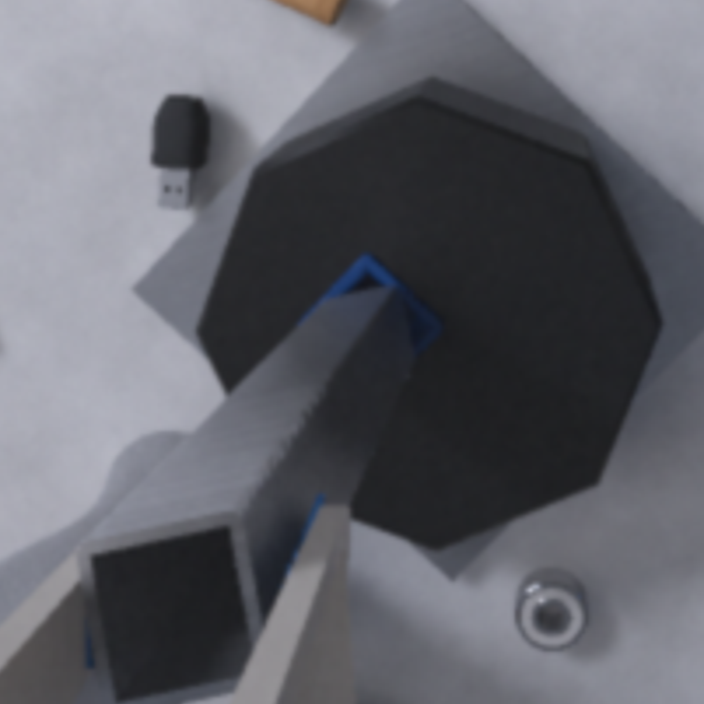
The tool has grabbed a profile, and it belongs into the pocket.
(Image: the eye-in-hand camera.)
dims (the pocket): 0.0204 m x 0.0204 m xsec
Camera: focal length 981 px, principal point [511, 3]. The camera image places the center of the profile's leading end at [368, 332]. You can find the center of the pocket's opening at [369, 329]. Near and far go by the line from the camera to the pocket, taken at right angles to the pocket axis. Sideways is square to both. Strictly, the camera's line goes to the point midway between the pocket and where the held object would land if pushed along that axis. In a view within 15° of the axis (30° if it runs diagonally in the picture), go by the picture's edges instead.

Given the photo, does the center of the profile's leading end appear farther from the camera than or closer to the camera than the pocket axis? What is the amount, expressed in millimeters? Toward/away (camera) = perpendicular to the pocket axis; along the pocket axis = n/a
0.0 mm
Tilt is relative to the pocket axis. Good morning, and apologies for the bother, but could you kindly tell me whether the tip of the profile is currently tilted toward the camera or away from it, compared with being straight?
Away
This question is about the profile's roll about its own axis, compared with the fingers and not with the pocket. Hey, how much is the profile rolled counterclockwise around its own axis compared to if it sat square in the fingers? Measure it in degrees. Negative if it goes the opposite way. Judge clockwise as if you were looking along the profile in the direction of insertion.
12
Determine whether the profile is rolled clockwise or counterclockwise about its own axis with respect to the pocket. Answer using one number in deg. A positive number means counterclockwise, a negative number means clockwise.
-34
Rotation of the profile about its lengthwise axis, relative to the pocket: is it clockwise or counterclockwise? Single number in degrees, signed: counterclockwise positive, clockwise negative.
-34
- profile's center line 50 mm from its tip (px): [323, 396]
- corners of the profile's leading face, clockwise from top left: [320, 300], [399, 283], [415, 364], [336, 381]
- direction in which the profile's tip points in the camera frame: [0.03, 0.08, 1.00]
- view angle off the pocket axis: 25°
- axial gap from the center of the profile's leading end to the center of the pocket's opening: 2.0 mm
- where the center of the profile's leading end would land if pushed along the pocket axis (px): [369, 328]
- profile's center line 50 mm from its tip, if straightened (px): [322, 436]
